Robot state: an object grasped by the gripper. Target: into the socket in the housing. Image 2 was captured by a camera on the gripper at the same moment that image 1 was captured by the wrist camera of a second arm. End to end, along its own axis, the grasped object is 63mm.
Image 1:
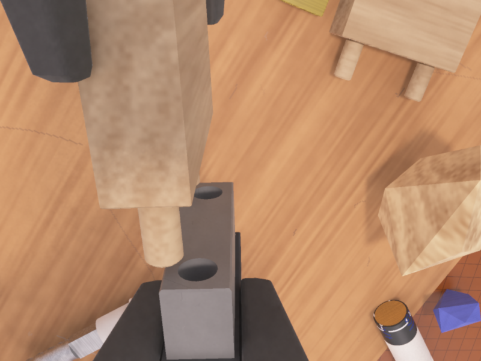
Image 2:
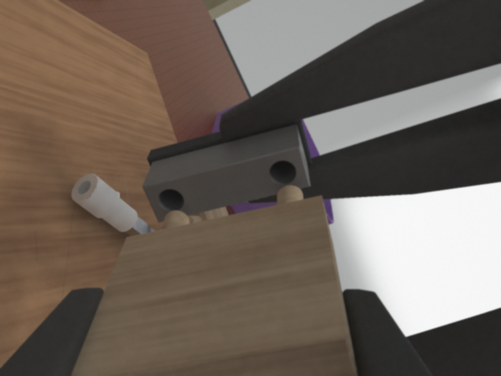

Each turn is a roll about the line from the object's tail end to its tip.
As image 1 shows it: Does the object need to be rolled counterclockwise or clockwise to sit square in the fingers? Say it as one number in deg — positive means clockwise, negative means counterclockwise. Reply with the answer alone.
15

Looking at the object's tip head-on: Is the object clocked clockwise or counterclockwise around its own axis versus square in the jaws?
clockwise
